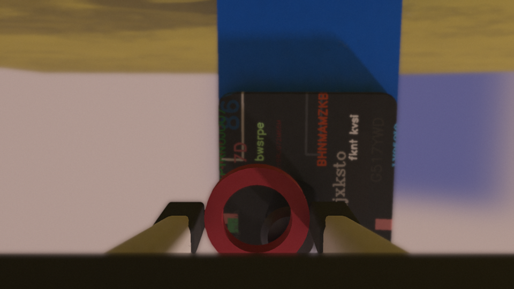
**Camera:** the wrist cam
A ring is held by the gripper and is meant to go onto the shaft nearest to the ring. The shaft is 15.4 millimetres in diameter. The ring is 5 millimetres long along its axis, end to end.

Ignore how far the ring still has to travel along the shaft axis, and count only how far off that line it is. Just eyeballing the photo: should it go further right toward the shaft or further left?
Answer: It should go further right.

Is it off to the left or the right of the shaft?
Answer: left

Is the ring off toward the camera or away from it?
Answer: toward

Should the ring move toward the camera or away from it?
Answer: away

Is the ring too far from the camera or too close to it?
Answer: Too close to the camera, by 4.8 mm.

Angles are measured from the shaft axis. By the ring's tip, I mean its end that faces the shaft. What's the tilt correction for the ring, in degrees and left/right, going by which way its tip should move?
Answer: 7° right

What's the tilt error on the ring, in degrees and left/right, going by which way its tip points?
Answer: 7° left

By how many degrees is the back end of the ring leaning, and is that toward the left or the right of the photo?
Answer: 7°, toward the right.
